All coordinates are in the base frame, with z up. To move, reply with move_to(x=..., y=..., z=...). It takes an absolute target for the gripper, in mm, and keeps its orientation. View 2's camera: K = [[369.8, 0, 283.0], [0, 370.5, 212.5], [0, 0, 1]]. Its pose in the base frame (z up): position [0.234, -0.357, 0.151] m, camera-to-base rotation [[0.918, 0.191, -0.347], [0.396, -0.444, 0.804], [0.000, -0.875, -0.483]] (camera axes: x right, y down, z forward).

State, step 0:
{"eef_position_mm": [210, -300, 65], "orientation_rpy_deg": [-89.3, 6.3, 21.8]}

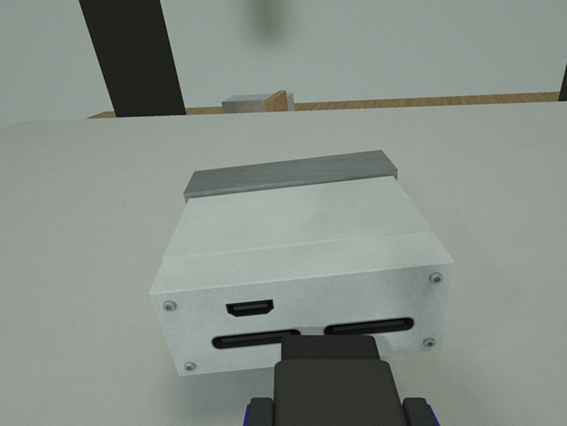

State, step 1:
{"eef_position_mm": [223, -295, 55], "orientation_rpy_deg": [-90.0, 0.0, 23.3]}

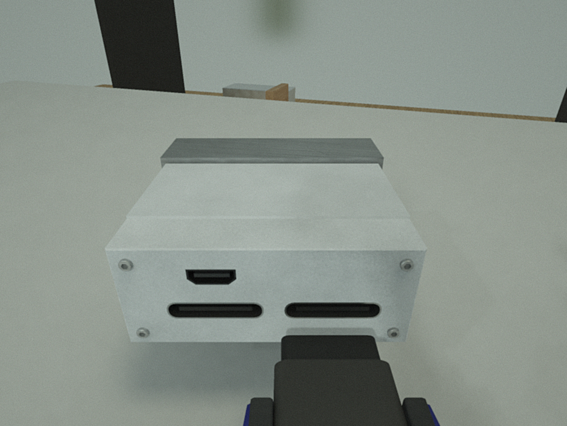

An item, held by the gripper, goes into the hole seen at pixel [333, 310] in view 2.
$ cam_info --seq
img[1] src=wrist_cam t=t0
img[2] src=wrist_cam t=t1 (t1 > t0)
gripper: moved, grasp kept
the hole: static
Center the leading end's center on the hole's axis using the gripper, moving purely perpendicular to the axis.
move_to(x=225, y=-294, z=62)
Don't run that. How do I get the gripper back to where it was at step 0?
move_to(x=210, y=-300, z=65)
